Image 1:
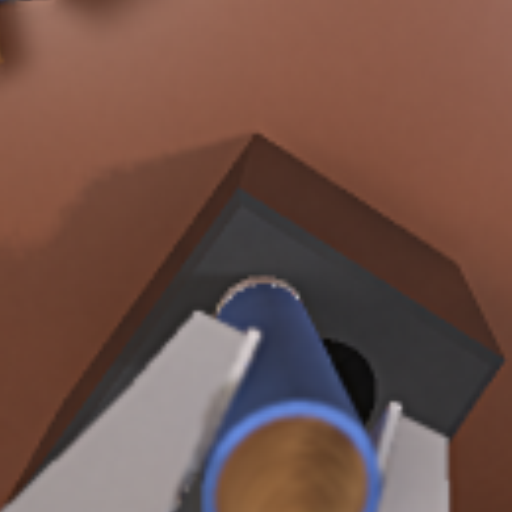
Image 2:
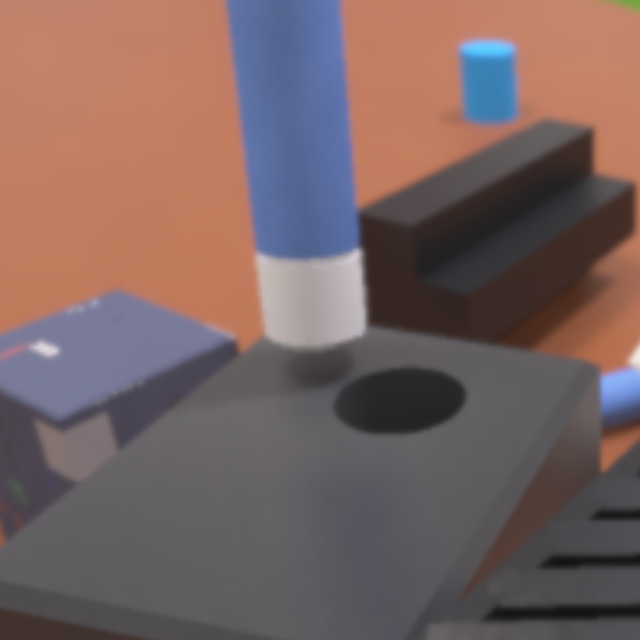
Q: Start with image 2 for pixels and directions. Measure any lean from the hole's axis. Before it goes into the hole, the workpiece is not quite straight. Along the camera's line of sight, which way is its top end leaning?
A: Away from the camera

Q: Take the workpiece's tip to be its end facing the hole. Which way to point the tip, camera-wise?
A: Away from the camera.

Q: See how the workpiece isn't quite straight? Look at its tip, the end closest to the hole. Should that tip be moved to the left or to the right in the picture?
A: Right

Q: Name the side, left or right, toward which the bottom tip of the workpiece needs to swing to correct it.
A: right

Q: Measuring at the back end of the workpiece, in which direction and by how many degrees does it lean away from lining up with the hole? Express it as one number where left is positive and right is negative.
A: -2.7°

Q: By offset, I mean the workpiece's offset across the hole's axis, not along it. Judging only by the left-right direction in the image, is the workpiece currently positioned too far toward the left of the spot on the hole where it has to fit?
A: Yes

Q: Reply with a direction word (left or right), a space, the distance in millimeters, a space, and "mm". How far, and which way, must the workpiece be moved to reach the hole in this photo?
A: right 8.3 mm

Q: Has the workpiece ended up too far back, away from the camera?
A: Yes

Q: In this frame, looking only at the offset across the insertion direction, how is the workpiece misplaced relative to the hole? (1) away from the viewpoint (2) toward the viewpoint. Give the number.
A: 1

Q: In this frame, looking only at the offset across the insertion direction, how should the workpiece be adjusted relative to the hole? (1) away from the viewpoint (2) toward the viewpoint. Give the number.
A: 2
